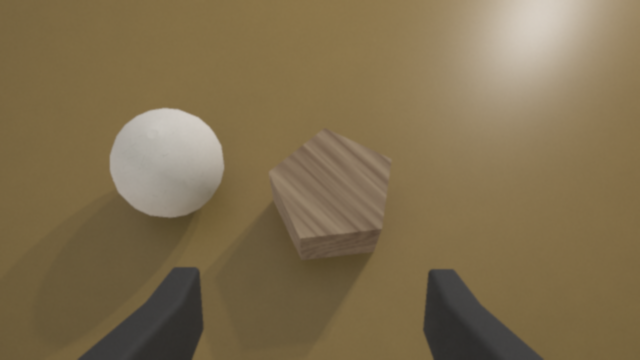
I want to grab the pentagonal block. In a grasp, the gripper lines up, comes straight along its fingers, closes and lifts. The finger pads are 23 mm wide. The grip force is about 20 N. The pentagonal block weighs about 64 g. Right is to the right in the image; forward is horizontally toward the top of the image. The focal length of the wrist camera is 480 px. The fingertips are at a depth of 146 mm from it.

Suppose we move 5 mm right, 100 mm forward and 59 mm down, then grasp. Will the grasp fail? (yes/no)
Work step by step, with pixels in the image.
Open fingertips: (258, 130) and (391, 132)
Their height above the table: 58 mm
Way in: clear.
Between the pads: nothing. They close 20 mm to the side of it.
Answer: yes
